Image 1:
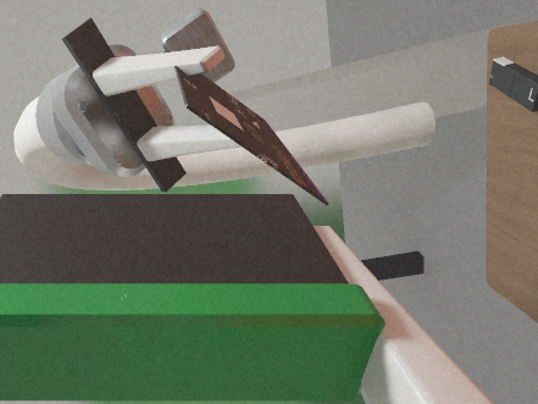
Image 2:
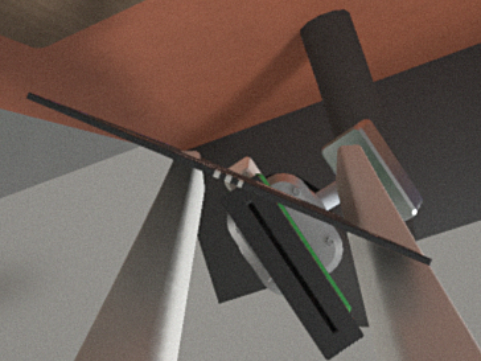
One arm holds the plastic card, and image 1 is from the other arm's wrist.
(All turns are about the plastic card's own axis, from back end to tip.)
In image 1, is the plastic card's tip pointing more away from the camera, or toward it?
Toward
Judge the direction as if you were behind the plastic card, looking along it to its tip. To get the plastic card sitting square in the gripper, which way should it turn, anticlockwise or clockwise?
Anticlockwise
